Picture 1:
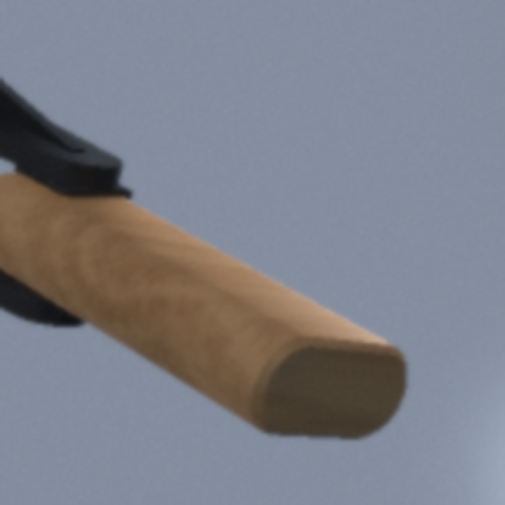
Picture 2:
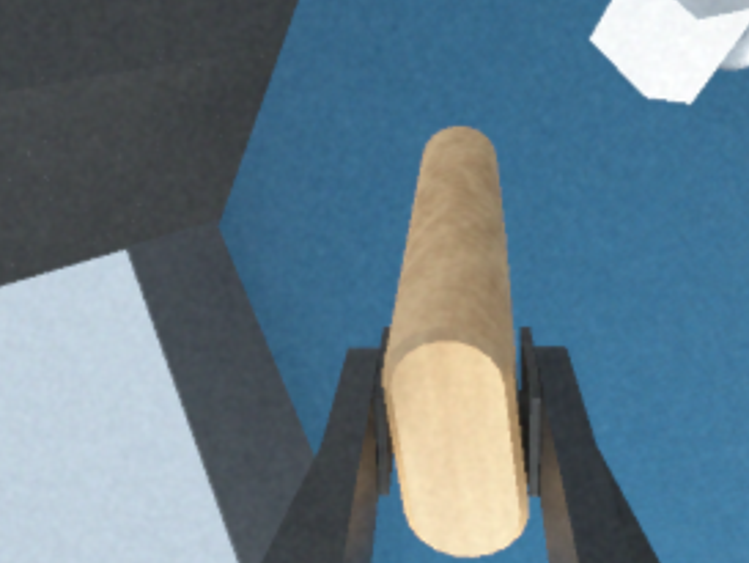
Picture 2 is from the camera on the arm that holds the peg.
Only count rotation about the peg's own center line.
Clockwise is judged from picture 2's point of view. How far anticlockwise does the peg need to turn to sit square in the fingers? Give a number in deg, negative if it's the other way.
-6

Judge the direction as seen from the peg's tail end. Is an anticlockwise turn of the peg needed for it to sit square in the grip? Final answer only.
No

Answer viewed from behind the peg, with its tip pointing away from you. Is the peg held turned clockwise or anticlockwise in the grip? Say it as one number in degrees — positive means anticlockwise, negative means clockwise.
6

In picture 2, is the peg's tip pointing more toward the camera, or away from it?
Away
